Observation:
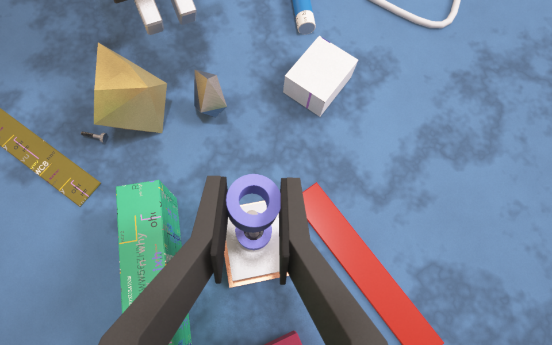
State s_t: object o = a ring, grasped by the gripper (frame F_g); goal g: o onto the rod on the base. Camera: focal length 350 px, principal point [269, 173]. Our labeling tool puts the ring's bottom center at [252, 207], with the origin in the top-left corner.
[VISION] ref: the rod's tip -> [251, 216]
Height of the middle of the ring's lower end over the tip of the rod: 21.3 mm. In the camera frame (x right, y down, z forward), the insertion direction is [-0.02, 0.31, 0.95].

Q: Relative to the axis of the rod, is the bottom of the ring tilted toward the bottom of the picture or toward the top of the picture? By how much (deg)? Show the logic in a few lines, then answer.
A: Bottom at [252, 207]
10 mm back along its center line: [254, 200]
If it were straight, that would be at [251, 201]
The difference has a component of 1.5 px toward the top of the picture
At about 2.43 px/mm, that's 1.5 / 2.43 = 0.6 mm
Its top leans asin(0.6 / 10) = 3° that way, so its bottom points toward the bottom of the picture
Final answer: down, 3°
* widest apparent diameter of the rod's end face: 14 px
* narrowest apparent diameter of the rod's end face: 13 px
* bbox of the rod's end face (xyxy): [245, 209, 258, 223]
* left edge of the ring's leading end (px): [226, 206]
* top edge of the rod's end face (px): [252, 209]
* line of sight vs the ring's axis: 16°
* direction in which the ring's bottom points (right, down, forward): [-0.11, 0.36, 0.93]
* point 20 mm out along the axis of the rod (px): [250, 207]
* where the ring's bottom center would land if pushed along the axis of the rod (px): [253, 216]
